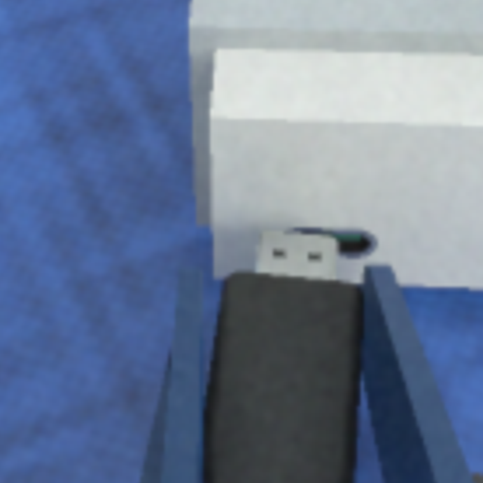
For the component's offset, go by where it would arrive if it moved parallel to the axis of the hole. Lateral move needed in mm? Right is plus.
3.2 mm

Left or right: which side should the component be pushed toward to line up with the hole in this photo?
right

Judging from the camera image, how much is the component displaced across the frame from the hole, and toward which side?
3.2 mm toward the left

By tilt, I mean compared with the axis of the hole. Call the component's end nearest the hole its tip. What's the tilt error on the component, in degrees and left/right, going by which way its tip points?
3° right

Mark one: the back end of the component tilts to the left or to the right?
left

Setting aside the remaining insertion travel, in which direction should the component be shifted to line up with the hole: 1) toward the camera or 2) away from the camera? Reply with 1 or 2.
2

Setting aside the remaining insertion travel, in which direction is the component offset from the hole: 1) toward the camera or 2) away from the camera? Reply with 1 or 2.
1
